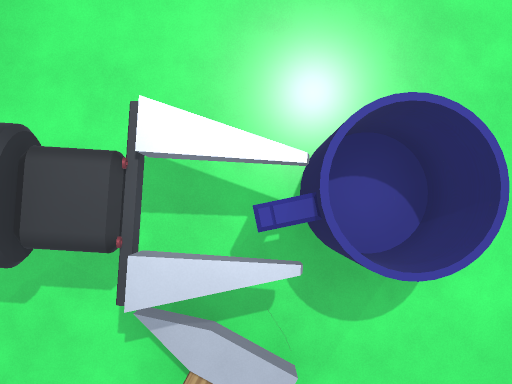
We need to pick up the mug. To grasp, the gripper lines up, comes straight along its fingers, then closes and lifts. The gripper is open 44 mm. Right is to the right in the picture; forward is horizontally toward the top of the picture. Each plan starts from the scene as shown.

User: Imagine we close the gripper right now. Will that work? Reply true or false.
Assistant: true

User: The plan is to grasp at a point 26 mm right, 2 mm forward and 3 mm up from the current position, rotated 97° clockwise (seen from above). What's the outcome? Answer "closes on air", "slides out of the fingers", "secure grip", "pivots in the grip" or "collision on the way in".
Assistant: collision on the way in

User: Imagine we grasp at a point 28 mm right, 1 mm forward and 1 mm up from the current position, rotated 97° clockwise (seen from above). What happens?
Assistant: A finger hits the mug on the way in.

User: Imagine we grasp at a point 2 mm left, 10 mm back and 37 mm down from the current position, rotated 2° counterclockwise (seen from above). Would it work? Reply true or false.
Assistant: true

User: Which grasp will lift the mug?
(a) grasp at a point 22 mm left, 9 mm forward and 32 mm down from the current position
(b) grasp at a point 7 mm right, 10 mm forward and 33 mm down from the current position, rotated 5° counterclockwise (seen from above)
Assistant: (b)
